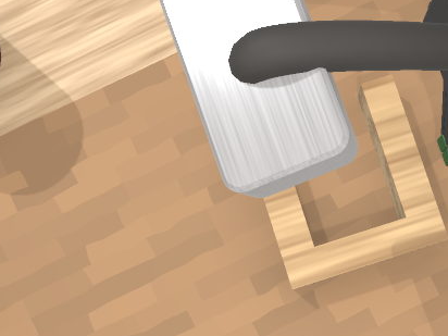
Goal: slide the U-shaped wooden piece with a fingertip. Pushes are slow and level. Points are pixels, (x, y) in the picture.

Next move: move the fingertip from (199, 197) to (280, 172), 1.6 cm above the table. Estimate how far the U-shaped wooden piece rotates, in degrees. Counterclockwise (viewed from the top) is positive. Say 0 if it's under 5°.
-6
